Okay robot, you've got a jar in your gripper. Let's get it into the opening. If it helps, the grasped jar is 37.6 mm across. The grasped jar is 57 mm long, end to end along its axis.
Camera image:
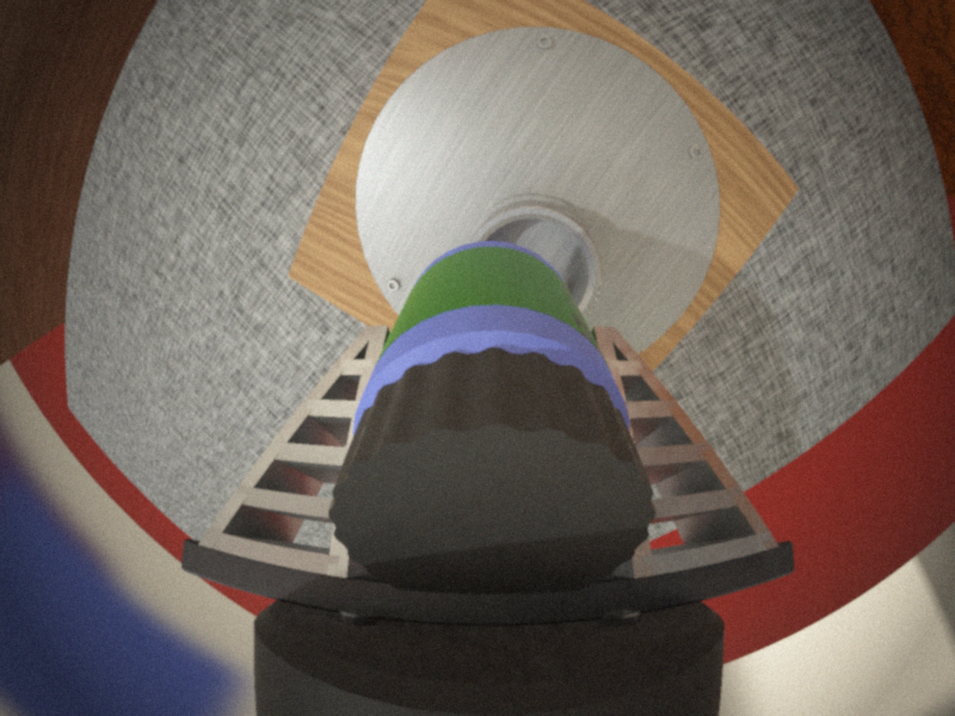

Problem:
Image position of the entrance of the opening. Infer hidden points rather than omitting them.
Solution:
(531, 277)
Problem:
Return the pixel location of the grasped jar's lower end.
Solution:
(490, 319)
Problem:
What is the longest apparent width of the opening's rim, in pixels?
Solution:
116 px
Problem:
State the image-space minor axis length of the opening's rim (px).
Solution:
110 px
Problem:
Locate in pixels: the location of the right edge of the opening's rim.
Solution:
(588, 285)
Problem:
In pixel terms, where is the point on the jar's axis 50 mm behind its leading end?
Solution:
(492, 499)
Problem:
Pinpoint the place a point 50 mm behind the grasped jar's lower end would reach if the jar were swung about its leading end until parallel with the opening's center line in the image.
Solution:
(446, 487)
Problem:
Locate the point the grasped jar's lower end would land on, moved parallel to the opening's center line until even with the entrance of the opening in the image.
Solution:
(503, 267)
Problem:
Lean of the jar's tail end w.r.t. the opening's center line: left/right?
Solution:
right
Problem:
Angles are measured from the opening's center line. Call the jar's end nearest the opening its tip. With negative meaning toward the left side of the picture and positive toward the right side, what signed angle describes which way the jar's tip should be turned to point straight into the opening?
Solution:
+6.4°
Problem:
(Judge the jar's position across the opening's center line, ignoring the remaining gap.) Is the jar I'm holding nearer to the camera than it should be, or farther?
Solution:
It's nearer than it should be.
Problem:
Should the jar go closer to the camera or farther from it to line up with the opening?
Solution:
Farther
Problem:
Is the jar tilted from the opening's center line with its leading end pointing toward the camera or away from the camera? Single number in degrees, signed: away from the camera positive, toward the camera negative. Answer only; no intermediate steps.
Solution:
-1.4
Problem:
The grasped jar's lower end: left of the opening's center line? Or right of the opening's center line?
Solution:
left
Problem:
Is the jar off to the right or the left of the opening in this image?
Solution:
The left
